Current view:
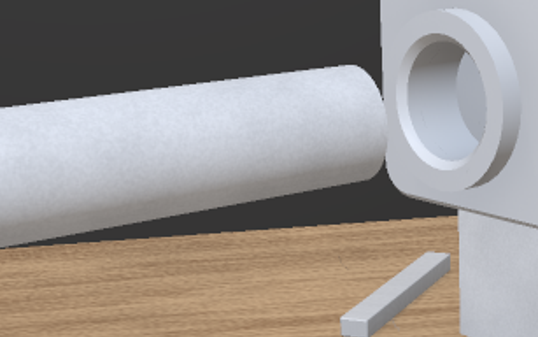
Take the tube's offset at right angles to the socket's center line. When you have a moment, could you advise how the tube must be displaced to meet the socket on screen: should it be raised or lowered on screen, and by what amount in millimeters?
Raised, 1.3 mm
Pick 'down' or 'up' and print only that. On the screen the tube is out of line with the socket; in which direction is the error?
down
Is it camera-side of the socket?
Yes.
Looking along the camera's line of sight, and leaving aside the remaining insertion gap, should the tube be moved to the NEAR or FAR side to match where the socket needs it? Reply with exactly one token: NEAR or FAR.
FAR
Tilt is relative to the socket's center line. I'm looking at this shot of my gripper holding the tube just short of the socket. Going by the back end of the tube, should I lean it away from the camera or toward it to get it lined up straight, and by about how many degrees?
Toward the camera, 5°
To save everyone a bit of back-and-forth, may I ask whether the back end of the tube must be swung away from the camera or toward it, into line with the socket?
Toward
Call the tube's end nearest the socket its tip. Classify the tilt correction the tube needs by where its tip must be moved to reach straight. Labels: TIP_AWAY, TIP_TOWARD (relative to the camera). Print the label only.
TIP_AWAY
